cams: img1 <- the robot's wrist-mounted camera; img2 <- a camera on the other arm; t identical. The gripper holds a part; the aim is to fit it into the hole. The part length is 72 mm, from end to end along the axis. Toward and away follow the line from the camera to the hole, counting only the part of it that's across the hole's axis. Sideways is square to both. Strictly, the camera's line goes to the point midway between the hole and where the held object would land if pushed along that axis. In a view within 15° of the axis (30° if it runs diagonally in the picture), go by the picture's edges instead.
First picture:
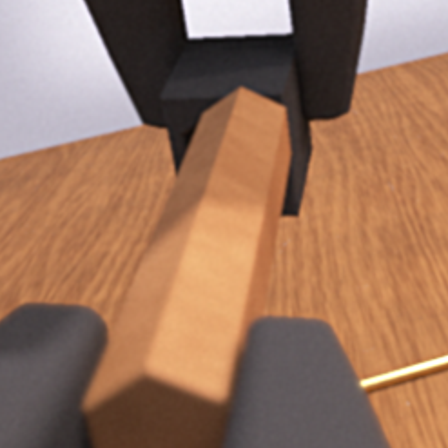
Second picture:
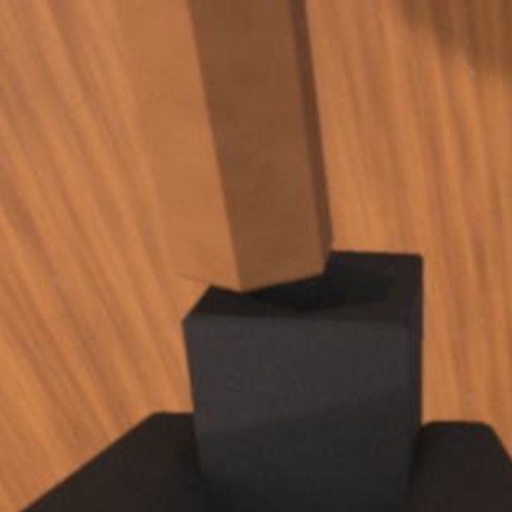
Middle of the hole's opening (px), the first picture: (231, 159)
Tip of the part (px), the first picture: (247, 133)
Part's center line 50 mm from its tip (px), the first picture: (198, 305)
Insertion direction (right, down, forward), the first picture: [0.02, -0.61, 0.79]
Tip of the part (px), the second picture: (257, 260)
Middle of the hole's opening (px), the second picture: (315, 280)
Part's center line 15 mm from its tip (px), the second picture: (221, 46)
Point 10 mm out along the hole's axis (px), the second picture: (308, 154)
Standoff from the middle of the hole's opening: 3.0 mm
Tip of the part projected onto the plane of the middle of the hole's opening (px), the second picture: (260, 299)
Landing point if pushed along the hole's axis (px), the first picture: (250, 123)
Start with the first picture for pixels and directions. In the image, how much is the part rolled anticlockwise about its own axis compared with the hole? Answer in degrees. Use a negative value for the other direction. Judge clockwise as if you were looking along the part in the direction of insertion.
1
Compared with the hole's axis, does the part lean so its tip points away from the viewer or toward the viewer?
Away
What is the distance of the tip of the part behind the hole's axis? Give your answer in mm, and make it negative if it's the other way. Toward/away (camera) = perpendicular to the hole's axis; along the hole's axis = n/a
-6.0
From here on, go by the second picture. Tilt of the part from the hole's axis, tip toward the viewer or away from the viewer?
Away
